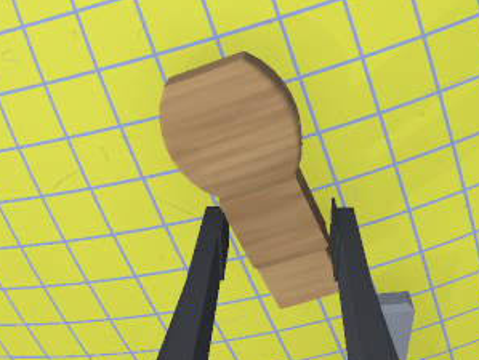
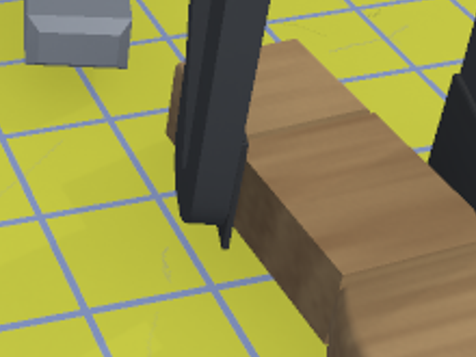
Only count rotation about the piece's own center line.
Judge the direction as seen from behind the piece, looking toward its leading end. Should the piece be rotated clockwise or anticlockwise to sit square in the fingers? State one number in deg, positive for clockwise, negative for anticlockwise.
0
